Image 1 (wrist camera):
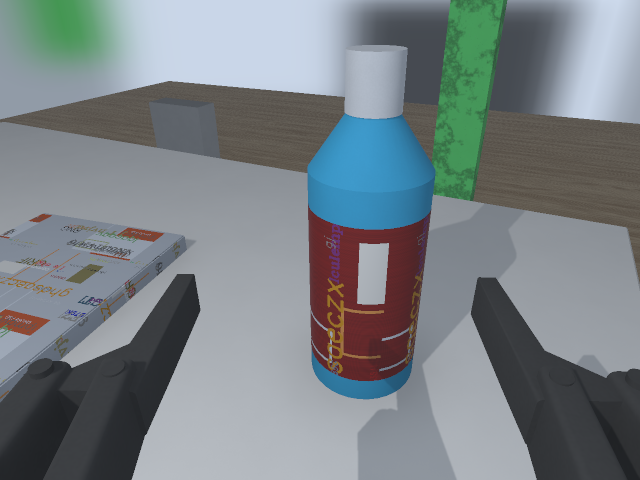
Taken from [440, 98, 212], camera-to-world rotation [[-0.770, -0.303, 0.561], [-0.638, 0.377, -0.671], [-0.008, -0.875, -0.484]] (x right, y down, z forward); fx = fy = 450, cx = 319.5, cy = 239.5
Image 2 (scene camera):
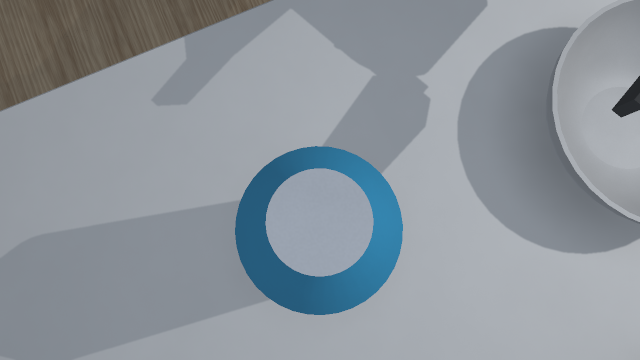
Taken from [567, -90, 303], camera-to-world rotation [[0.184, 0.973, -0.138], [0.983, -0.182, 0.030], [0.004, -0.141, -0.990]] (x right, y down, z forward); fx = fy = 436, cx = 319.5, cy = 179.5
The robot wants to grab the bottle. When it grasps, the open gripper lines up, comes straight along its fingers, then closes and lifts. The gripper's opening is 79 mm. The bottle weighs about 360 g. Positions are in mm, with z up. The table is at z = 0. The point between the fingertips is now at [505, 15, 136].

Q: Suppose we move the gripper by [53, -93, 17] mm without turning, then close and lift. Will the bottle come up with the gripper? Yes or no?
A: No
